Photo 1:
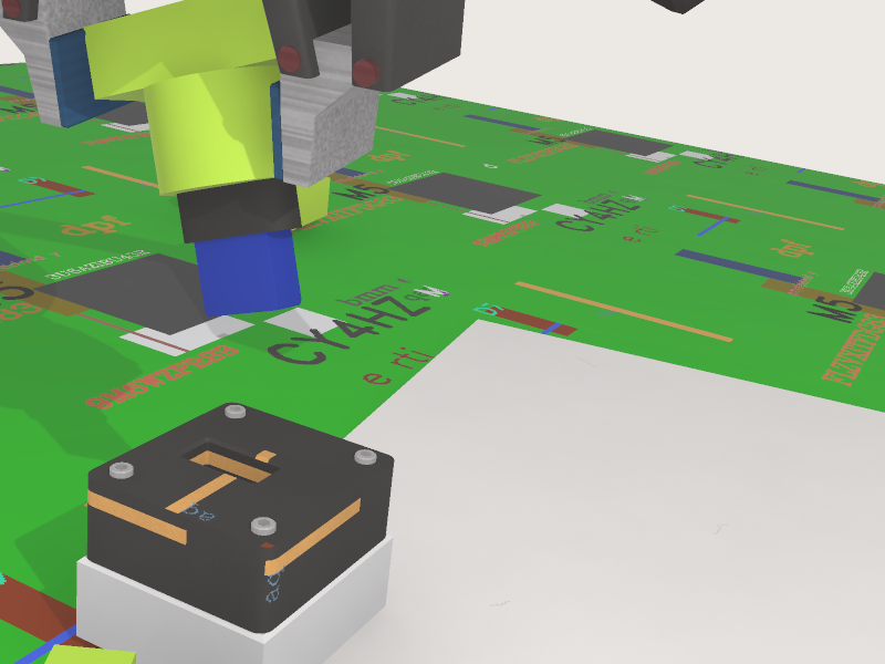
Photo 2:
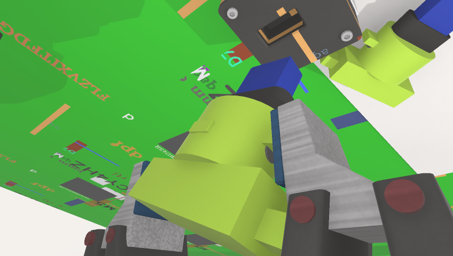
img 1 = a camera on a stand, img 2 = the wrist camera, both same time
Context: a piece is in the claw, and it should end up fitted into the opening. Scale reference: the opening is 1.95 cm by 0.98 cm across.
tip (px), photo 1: [253, 311]
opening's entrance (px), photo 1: [230, 459]
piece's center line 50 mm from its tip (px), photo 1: [216, 64]
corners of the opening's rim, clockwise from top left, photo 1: [178, 453], [207, 438], [281, 465], [253, 482]
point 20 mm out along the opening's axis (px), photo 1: [235, 372]
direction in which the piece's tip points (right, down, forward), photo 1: [0.13, 0.99, 0.10]
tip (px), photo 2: [276, 70]
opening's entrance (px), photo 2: [280, 29]
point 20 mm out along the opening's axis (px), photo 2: [279, 56]
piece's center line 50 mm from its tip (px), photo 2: [210, 189]
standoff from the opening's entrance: 33 mm
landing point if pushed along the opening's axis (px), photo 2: [278, 22]
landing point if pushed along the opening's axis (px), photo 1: [244, 455]
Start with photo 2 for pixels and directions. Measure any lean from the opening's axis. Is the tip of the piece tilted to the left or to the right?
The tip is tilted to the right.
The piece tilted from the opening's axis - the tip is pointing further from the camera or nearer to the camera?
nearer
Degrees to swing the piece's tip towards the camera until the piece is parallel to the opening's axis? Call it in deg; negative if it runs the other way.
-6
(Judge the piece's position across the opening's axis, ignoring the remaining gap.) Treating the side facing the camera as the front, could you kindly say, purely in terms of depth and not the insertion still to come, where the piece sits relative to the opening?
In front of it
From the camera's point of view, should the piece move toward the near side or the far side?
Toward the far side.
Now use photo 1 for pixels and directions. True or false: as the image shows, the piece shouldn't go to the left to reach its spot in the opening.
False
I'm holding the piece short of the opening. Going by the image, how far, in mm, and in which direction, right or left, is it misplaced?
3 mm, right
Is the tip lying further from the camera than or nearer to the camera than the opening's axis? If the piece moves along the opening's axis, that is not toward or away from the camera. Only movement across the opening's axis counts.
further
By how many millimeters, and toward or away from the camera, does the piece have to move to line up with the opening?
2 mm toward the camera.
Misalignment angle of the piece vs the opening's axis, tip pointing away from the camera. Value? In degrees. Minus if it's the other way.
-16
